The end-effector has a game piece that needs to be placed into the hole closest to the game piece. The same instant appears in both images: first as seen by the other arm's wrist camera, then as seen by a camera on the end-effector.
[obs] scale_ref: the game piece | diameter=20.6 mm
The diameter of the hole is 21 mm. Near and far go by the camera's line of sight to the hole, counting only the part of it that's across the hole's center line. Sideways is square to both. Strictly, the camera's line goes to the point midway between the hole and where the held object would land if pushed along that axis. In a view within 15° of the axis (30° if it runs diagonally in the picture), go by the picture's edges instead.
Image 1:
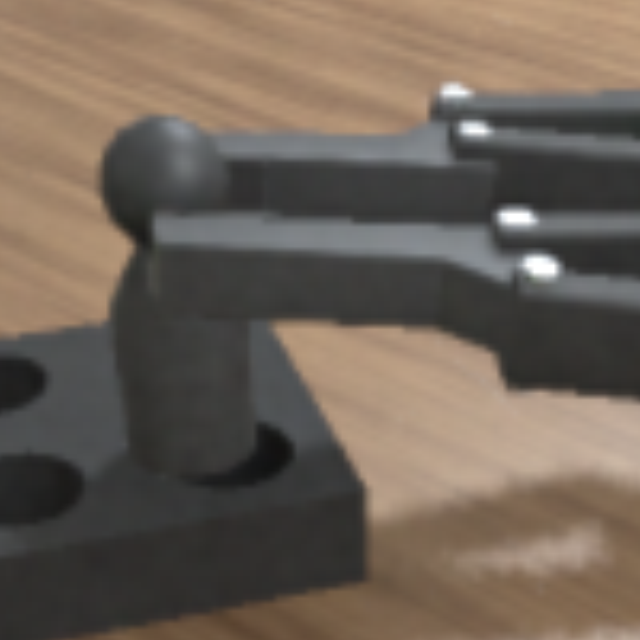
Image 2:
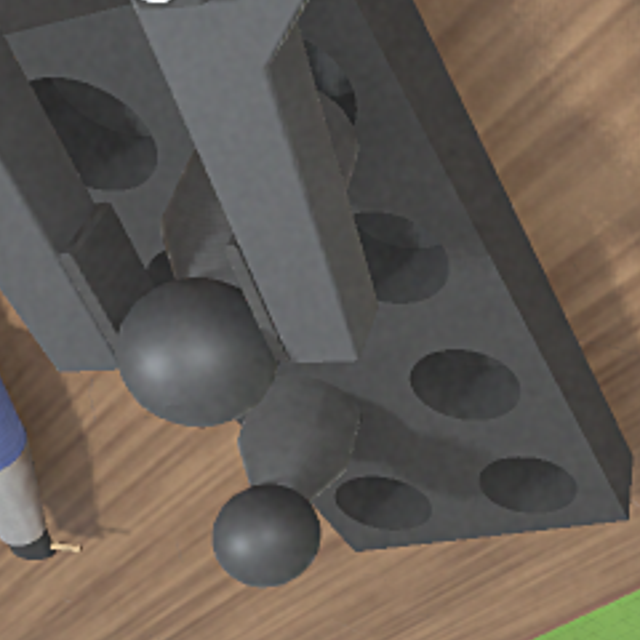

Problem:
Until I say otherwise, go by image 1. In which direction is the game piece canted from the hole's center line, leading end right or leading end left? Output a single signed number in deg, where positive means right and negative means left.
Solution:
1
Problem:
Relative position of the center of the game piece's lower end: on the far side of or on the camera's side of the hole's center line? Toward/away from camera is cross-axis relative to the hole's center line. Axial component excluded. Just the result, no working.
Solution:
far side
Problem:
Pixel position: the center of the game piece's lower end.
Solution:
(192, 444)
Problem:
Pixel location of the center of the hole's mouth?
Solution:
(229, 452)
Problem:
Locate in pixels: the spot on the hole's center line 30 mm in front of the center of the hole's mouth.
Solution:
(216, 277)
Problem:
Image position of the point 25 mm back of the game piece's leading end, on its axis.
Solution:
(176, 299)
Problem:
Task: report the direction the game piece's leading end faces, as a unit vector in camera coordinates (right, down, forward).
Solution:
[0.02, 0.76, 0.65]
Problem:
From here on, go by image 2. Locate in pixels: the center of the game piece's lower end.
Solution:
(288, 131)
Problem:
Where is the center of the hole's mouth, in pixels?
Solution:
(282, 93)
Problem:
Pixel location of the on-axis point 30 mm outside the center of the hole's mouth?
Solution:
(221, 234)
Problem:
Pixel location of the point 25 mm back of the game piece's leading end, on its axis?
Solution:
(240, 250)
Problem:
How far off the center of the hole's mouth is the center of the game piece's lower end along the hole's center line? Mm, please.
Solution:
1.4 mm
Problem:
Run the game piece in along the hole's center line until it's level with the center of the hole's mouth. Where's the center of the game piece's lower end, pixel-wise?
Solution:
(290, 125)
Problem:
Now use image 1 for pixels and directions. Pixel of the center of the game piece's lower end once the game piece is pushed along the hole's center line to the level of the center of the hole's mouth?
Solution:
(193, 452)
